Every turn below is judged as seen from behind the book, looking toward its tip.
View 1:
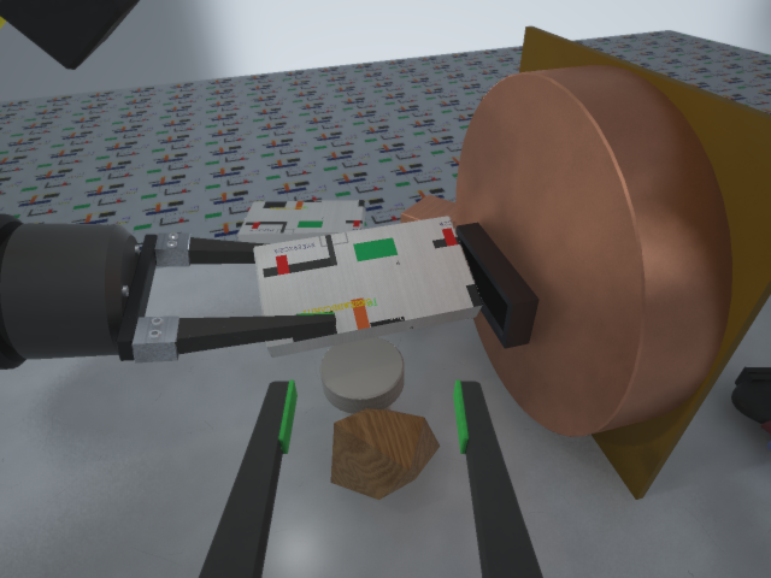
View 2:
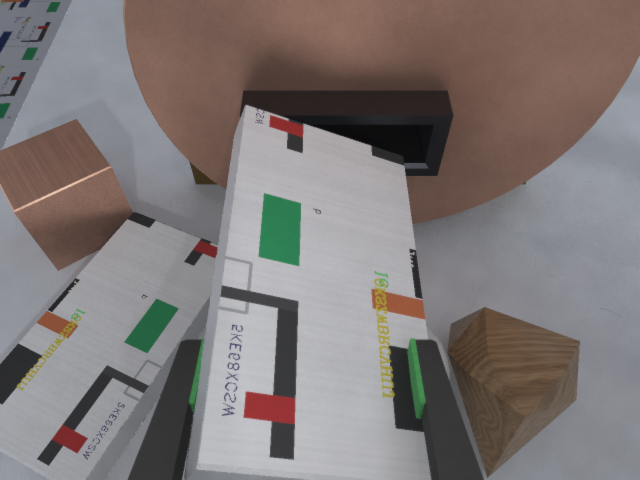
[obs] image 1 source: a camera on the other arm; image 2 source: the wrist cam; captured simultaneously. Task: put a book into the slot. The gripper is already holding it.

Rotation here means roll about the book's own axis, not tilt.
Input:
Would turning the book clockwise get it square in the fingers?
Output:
No
